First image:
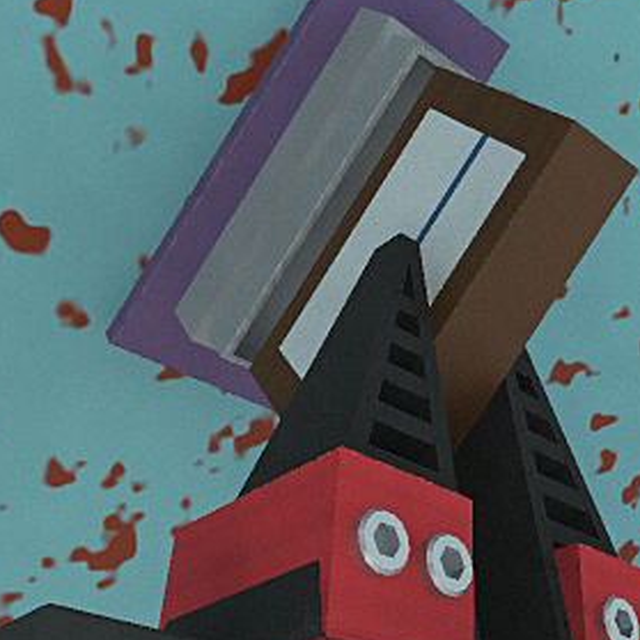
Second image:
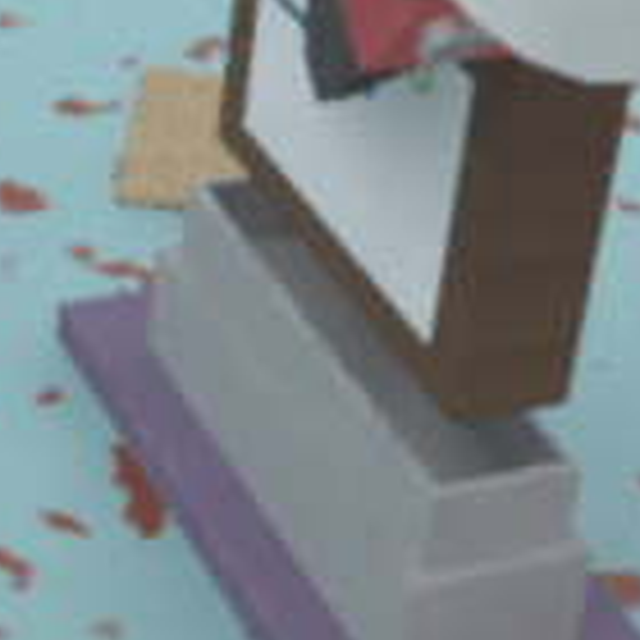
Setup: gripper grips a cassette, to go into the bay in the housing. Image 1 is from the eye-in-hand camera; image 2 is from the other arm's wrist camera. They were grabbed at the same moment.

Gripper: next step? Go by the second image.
It's lined up and straight, so guide it straight in.
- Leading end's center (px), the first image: (372, 237)
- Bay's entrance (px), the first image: (358, 225)
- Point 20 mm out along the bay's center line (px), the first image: (409, 267)
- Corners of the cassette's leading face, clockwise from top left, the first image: (437, 66), (495, 108), (312, 396), (248, 369)
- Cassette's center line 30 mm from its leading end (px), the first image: (459, 309)
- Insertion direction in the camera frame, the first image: [-0.44, -0.35, 0.83]
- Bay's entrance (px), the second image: (372, 313)
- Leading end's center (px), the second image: (379, 262)
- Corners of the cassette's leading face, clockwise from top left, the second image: (216, 138), (319, 125), (567, 405), (451, 426)
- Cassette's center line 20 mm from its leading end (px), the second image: (406, 88)
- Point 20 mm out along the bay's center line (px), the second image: (398, 144)
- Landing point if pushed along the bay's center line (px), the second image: (372, 313)
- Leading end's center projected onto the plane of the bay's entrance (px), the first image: (358, 225)
